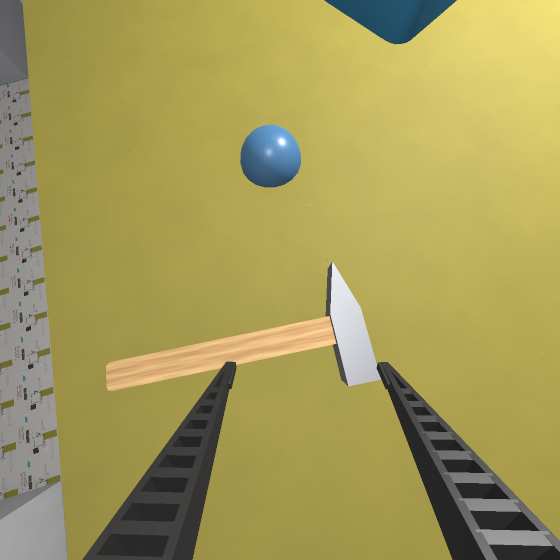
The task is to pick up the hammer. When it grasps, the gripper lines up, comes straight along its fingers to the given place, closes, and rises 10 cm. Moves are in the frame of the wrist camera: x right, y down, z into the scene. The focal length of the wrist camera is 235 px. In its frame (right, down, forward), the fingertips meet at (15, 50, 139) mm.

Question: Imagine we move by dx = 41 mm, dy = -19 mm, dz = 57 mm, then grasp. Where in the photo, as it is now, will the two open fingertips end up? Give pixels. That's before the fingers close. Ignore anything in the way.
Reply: (298, 317) and (398, 317)

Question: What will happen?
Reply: The fingers miss it, and close on air.
